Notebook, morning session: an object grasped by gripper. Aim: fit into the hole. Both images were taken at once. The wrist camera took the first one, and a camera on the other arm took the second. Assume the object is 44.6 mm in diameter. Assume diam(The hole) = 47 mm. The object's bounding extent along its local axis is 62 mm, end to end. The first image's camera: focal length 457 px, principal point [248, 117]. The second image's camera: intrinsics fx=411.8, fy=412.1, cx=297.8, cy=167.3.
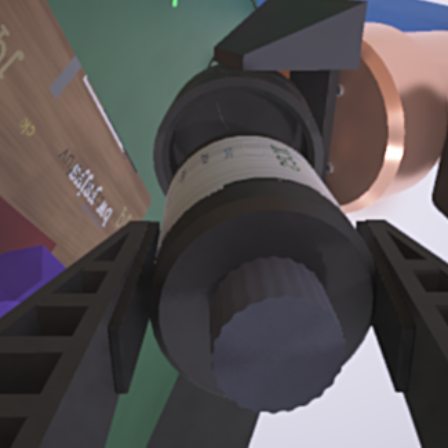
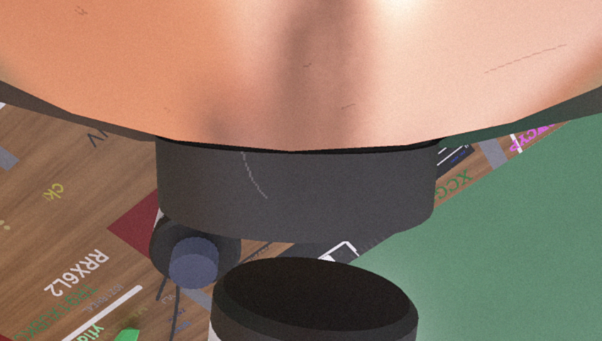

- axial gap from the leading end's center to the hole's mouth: 20.1 mm
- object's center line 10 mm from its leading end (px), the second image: [310, 329]

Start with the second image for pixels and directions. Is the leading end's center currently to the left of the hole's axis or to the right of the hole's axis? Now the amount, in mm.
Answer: right, 4.9 mm
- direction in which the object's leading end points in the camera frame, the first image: [-0.11, -0.22, 0.97]
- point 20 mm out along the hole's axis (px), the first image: [236, 187]
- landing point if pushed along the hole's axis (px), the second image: [318, 197]
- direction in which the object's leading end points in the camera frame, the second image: [0.10, -0.99, -0.09]
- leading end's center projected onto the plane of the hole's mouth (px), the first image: [243, 174]

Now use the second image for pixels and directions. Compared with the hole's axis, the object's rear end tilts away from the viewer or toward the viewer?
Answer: toward

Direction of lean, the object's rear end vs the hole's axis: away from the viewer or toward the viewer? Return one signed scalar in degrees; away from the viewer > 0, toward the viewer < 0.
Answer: -6
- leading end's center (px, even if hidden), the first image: [242, 202]
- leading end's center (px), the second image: [315, 286]
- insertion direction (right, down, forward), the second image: [0.02, -0.98, -0.19]
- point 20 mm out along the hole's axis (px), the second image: [294, 280]
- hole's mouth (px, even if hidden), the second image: [296, 194]

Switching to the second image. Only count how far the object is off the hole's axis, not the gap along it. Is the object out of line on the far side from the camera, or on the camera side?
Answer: On the camera side, 2.0 mm.

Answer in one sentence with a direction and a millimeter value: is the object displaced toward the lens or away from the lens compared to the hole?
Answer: It is displaced 2.0 mm toward the lens.

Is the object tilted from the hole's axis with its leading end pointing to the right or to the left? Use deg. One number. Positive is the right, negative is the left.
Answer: 5

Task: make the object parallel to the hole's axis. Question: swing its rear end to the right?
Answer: yes
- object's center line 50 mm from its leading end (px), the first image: [268, 310]
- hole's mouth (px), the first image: [238, 160]
